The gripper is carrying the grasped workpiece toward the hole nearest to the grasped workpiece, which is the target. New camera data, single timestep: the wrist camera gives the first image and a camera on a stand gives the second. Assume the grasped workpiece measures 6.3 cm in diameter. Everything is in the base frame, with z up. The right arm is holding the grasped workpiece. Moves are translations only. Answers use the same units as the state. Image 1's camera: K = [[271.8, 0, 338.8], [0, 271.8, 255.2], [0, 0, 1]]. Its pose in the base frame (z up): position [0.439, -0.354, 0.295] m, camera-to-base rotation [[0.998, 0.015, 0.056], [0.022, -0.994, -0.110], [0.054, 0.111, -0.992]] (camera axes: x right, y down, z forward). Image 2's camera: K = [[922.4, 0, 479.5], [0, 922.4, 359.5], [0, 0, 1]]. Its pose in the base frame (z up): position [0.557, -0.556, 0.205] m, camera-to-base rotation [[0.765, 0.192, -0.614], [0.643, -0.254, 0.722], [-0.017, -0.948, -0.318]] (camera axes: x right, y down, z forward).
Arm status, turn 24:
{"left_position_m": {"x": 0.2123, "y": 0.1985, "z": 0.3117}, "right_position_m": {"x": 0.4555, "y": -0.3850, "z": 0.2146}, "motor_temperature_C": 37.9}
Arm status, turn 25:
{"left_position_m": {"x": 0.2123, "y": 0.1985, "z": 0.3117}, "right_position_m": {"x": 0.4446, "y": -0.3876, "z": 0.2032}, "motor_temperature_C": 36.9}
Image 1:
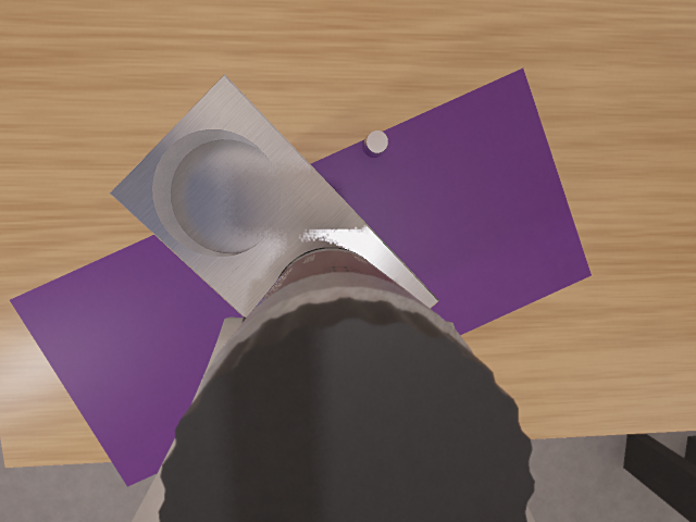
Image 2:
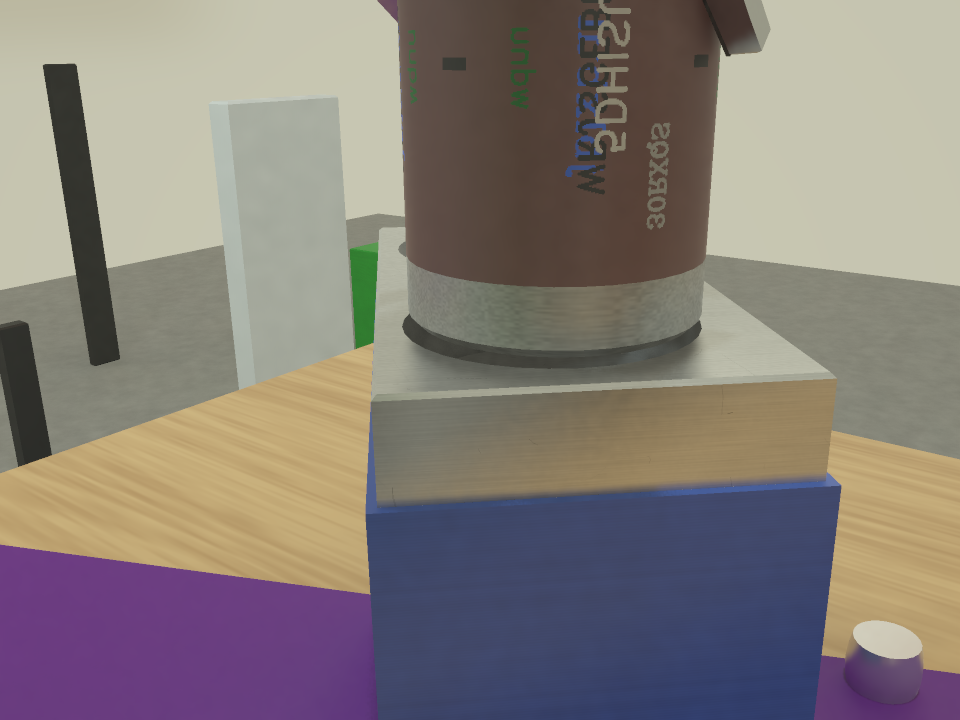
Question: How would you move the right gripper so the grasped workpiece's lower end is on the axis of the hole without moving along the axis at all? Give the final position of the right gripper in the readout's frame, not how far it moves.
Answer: {"x": 0.4441, "y": -0.3881, "z": 0.2032}

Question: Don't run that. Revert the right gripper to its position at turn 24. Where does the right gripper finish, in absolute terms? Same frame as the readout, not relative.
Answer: {"x": 0.4555, "y": -0.3850, "z": 0.2146}

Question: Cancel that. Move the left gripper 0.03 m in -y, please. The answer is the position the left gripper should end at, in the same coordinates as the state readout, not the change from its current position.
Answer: {"x": 0.2123, "y": 0.1685, "z": 0.3117}

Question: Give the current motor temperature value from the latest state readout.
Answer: 36.9 C
